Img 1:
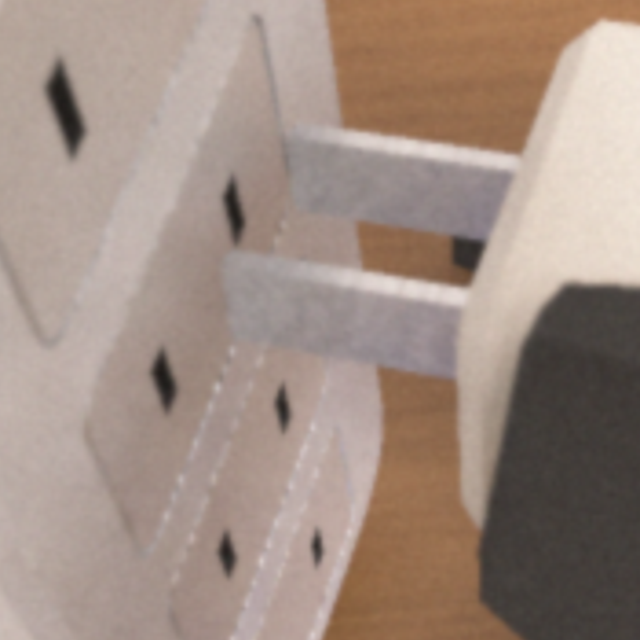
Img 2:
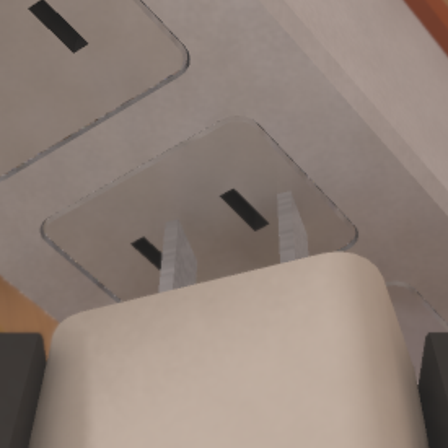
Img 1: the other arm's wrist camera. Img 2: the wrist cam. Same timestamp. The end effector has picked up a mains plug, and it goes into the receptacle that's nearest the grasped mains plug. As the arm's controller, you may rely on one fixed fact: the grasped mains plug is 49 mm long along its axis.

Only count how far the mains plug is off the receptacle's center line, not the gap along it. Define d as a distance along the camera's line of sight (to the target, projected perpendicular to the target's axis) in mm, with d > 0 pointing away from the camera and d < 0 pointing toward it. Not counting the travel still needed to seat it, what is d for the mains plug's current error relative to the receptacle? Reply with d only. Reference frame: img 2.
-3.7
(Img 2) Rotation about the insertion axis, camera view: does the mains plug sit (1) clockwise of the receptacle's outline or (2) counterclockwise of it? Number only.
1
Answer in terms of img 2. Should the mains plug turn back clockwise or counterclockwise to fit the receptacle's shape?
counterclockwise
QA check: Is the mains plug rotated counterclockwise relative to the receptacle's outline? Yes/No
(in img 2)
No
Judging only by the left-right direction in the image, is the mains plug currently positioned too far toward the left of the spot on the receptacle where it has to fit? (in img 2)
No
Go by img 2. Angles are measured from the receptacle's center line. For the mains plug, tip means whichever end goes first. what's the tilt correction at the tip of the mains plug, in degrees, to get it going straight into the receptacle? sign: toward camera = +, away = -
+6°
